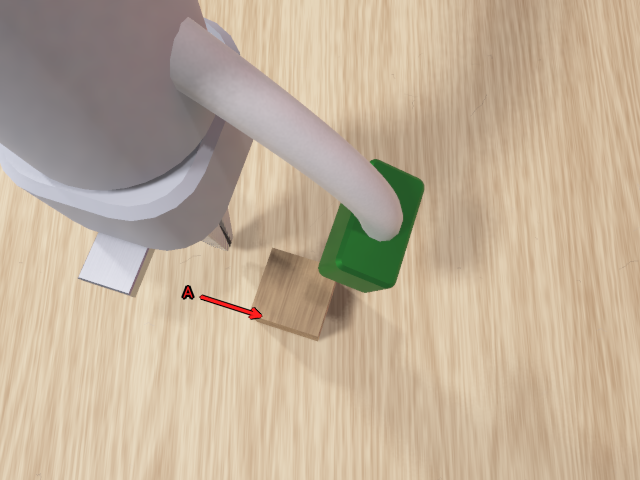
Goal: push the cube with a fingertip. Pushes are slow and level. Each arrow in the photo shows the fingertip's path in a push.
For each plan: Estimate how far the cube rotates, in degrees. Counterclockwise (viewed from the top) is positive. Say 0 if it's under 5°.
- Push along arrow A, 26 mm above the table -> 13
